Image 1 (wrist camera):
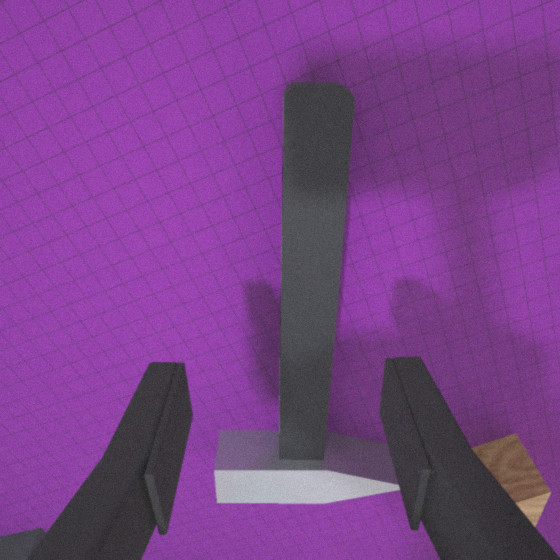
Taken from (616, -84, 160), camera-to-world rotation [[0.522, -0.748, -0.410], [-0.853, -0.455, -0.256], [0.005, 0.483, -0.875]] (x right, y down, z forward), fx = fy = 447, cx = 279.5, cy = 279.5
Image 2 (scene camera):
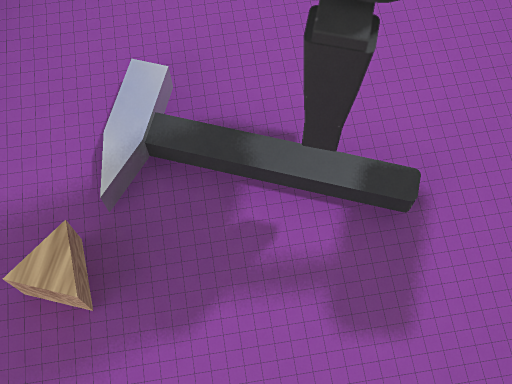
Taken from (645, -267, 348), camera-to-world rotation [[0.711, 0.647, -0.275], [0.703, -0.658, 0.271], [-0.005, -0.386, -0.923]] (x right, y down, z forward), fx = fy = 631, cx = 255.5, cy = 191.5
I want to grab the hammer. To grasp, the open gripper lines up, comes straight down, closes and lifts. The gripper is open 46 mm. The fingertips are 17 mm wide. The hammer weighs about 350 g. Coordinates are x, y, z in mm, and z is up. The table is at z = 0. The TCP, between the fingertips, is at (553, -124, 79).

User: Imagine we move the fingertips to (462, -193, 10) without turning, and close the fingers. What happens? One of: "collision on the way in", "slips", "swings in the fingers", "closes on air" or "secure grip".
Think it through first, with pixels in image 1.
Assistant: Open fingertips: (257, 466) and (350, 465)
Their height above the table: 10 mm
Way in: a finger hits the hammer at (255, 502).
Answer: collision on the way in

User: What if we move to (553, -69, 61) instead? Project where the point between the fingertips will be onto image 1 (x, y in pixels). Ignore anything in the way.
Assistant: (90, 246)

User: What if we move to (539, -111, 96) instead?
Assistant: (197, 466)
